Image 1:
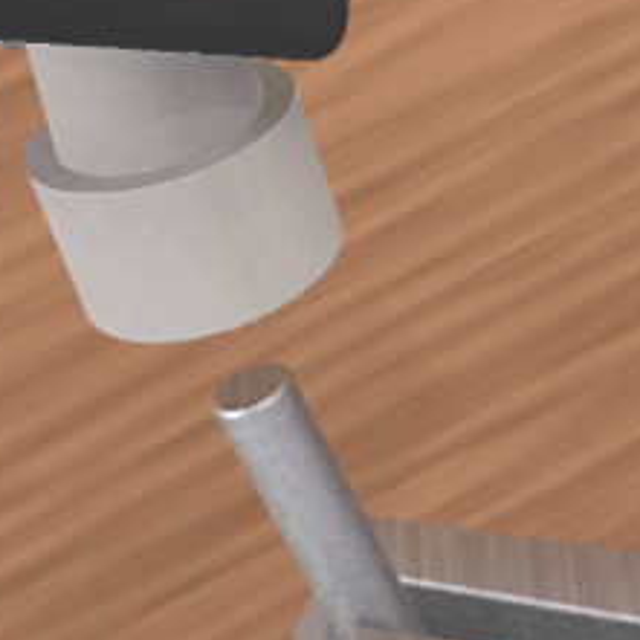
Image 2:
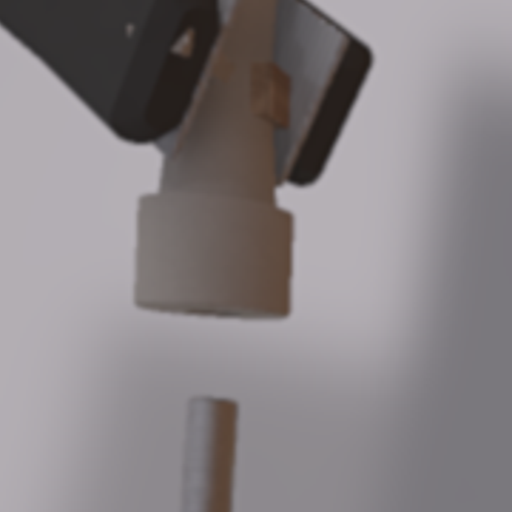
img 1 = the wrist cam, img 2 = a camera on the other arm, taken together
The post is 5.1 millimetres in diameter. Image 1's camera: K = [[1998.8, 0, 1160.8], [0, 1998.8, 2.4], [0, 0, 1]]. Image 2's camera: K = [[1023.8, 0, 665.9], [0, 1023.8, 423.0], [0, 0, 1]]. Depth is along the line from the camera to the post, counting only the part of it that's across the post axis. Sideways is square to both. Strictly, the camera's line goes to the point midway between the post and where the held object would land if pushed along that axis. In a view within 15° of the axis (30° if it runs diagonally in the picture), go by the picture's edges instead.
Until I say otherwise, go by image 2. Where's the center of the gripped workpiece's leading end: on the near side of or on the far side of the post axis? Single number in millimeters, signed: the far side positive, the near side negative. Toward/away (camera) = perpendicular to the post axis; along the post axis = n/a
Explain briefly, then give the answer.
Image 2: leading end at (214,312), post at (213,399)
Image 1: leading end at (217,269), post at (249,386)
Let g be the gap along the axis, d the offset away from image 2's camera, and s the offset to the right in image 2
s ≈ -0.4 mm
In image 2 it looks 9.2 mm out along the axis: 1.0 g - 0.1 d = 9.2
In image 1 it looks 1.6 mm across the axis (right is positive): -0.99 d - 0.12 s = 1.6
Solving: g = 9.0 mm, d = -1.6 mm
=> -1.6

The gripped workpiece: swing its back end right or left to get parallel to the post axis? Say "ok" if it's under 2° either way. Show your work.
Leading end at (214,312)
20 mm back along its center line: (221,124)
If it were straight, that would be at (225,130)
The difference has a component of 4.3 px left
At about 10.29 px/mm, that's 4.3 / 10.29 = 0.4 mm
Its back end leans asin(0.4 / 20) = 1° that way, so its leading end points right
=> ok

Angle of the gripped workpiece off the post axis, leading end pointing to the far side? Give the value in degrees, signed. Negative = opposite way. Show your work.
Leading end at (214,312)
20 mm back along its center line: (221,124)
If it were straight, that would be at (225,130)
The difference has a component of 6.2 px to the near side
At about 3.18 px/mm, that's 6.2 / 3.18 = 1.9 mm
Its back end leans asin(1.9 / 20) = 5° that way, so its leading end points to the far side
=> 5
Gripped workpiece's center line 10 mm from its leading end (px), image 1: (167,136)
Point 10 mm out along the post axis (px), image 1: (185,268)
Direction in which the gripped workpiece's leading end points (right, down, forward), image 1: [0.08, 0.87, 0.48]
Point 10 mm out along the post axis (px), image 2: (219,307)
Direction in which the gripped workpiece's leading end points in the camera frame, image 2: [-0.04, 1.00, 0.00]
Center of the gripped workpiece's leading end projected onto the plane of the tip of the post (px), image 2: (208,397)
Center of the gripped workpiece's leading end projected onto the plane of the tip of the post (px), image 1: (274,375)

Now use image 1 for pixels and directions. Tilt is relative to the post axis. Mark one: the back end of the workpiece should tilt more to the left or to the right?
left

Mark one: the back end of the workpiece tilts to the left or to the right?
right
